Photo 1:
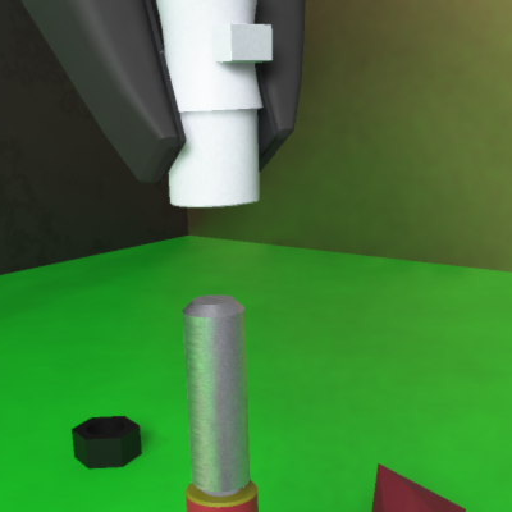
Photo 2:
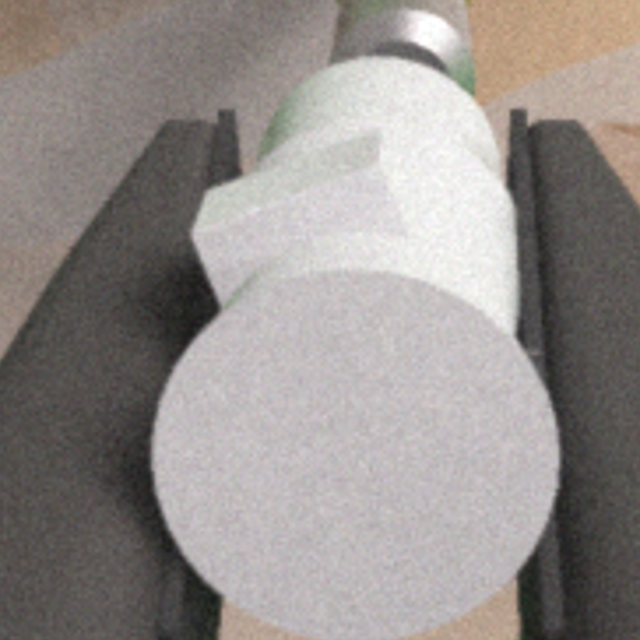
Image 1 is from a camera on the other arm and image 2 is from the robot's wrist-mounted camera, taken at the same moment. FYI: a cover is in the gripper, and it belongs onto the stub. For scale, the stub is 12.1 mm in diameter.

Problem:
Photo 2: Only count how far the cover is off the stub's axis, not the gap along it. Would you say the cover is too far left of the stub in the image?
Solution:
Yes
